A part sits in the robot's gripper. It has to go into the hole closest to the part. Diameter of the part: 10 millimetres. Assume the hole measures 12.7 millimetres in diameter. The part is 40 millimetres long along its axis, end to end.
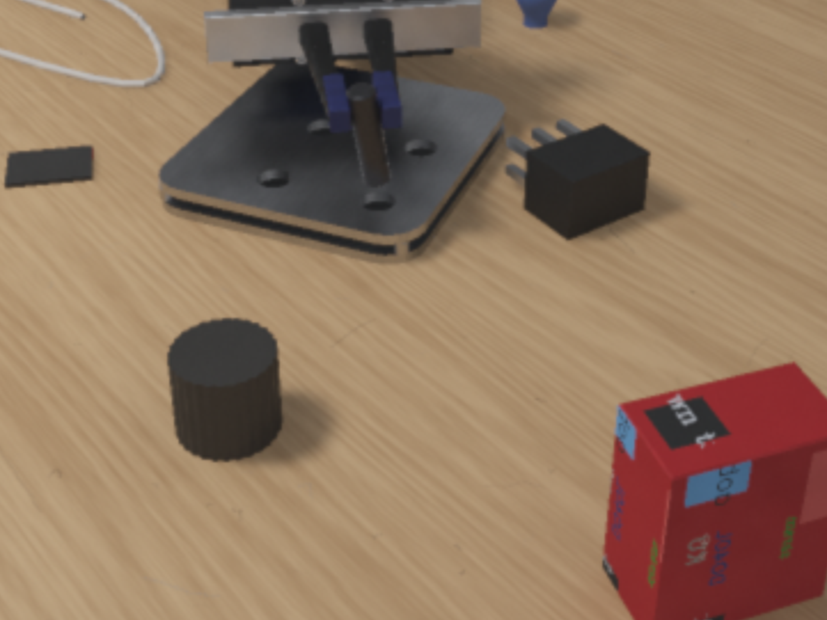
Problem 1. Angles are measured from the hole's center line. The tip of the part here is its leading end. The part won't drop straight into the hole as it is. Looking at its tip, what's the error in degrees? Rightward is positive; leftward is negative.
+8°
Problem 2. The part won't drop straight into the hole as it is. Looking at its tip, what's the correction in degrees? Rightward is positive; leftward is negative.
-8°
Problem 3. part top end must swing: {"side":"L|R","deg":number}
{"side":"R","deg":8}
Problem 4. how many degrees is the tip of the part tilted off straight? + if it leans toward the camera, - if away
-7°
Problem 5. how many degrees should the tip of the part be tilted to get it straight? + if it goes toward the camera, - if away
+7°
